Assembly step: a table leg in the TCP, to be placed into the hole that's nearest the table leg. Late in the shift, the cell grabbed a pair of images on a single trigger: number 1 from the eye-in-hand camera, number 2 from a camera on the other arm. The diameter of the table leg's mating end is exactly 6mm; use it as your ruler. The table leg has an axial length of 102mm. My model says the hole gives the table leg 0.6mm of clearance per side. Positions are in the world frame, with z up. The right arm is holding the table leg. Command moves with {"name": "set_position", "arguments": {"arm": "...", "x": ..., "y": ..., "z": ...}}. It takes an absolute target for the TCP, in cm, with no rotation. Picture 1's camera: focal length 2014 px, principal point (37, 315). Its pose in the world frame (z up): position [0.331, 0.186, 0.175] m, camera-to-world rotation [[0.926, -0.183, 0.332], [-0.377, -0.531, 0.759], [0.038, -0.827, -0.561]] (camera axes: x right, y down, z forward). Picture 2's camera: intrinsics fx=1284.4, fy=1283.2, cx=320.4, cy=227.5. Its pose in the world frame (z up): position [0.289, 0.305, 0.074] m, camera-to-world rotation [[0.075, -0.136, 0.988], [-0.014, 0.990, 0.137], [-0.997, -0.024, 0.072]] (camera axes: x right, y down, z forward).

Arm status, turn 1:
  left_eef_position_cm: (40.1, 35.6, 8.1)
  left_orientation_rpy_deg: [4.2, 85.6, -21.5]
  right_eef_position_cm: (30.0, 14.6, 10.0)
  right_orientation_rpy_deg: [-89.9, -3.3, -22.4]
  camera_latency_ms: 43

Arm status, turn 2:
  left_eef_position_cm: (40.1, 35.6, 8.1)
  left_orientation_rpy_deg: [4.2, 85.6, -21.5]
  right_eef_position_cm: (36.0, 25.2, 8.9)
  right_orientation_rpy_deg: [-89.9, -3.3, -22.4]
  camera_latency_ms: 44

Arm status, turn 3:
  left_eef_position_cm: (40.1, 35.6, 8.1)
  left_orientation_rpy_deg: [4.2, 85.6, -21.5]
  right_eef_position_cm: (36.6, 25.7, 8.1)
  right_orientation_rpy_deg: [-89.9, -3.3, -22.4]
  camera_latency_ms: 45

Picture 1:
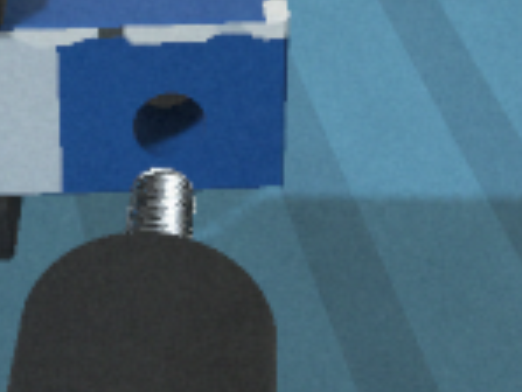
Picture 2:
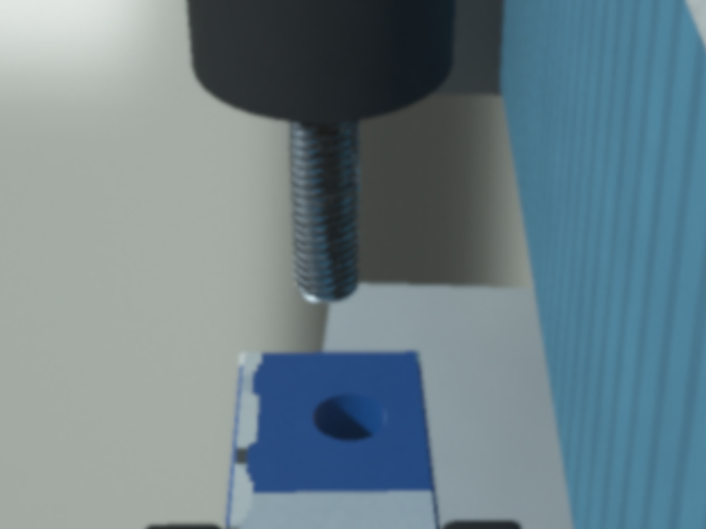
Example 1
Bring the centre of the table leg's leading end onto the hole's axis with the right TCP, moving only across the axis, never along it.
{"name": "set_position", "arguments": {"arm": "right", "x": 36.8, "y": 25.6, "z": 7.9}}
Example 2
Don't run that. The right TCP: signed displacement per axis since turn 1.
(6.6, 11.1, -1.9)
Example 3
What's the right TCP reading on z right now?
8.1
